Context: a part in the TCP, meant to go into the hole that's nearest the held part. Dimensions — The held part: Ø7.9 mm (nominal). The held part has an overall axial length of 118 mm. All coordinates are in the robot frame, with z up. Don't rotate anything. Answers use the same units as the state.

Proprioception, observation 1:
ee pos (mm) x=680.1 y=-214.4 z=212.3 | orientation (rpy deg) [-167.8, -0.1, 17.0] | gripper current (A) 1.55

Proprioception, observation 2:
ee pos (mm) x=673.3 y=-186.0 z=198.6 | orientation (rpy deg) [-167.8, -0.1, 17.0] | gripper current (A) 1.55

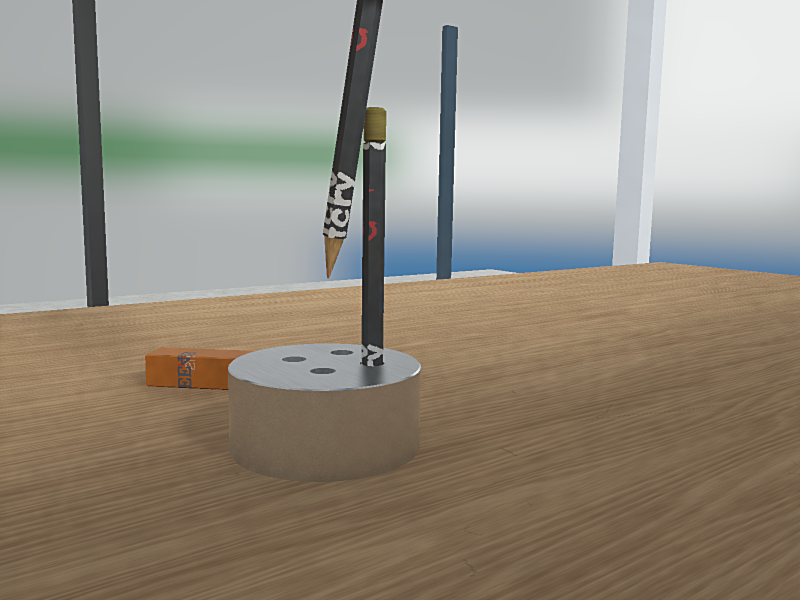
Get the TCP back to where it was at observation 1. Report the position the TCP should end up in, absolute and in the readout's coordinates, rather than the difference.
x=680.1 y=-214.4 z=212.3
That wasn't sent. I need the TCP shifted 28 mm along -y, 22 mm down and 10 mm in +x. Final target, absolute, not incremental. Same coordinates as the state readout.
x=683.3 y=-214.0 z=176.6
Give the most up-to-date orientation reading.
[-167.8, -0.1, 17.0]
